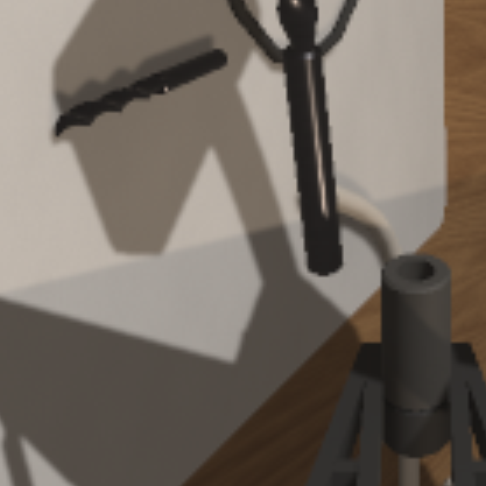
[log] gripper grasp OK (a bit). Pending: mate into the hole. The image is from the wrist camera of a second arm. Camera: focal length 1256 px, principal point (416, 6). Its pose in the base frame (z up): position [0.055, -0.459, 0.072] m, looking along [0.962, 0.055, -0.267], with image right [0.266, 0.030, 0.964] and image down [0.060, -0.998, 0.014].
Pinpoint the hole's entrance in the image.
(416, 270)
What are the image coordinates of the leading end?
(325, 267)
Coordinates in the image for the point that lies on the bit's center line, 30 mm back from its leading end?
(298, 26)
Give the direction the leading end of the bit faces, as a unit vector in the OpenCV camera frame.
[0.06, 0.92, 0.39]
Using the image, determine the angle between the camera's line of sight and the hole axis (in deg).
57 degrees
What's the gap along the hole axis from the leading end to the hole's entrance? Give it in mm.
1.0 mm
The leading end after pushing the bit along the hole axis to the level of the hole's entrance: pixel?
(325, 274)
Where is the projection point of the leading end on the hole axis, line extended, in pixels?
(416, 263)
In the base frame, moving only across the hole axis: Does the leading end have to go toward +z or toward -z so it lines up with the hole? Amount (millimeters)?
+z, 9.7 mm
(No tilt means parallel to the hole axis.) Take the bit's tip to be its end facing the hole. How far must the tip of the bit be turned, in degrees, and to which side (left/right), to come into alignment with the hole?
4 degrees, left
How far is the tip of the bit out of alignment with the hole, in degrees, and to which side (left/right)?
4 degrees, right
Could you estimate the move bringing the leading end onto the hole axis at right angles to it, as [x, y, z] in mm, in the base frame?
[3.5, 0.7, 9.7]
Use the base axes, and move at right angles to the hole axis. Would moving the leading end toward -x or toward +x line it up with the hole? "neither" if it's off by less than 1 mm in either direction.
+x
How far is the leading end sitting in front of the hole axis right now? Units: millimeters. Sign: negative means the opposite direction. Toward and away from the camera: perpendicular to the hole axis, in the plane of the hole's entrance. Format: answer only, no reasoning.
0.4
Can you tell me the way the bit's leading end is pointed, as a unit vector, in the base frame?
[0.45, -0.89, -0.03]
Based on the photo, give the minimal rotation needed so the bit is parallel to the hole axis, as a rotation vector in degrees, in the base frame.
[3, 1, -3]
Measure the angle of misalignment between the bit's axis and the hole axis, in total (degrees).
4 degrees
